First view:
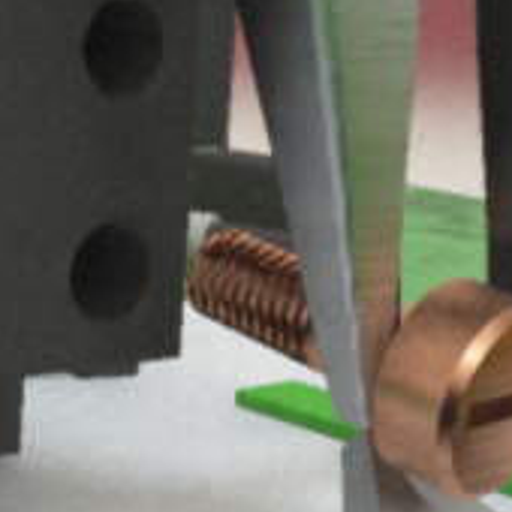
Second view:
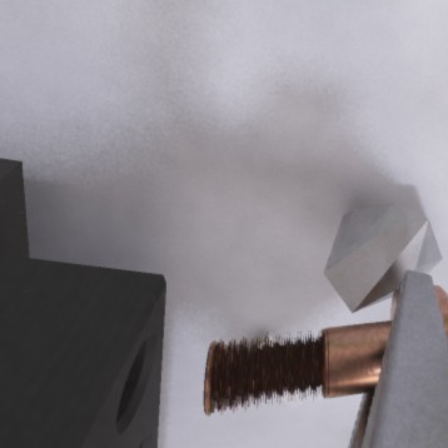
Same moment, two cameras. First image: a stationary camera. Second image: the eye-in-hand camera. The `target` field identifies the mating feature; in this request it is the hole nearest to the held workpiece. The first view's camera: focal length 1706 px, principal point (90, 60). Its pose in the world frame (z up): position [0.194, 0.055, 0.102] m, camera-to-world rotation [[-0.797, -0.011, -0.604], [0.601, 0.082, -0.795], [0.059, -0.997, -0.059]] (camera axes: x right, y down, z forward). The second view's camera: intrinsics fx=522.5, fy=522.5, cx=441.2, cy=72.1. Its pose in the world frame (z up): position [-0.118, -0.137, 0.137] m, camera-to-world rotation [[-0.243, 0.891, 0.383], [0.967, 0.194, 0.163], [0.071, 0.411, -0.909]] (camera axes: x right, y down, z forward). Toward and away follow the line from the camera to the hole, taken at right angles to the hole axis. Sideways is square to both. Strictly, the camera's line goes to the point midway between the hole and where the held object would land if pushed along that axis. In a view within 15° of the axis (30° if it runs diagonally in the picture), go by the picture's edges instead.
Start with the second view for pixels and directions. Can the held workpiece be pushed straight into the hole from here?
Not yet. Swing the held workpiece's tail end 12° toward the bottom of the picture, pivoting on its leading end. Move the held workpiece 2 mm toward the bottom of the picture and 8 mm away from the viewer. Then guide it straight in.
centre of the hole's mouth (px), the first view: (117, 274)
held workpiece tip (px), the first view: (216, 271)
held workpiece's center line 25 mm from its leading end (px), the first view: (332, 324)
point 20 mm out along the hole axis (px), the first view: (192, 296)
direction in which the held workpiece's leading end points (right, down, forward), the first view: [-0.67, -0.25, 0.70]
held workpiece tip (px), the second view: (208, 377)
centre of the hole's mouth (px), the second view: (138, 380)
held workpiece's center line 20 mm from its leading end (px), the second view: (297, 365)
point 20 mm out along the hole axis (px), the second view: (224, 388)
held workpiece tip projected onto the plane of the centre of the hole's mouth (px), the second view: (132, 370)
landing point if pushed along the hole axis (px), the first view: (154, 254)
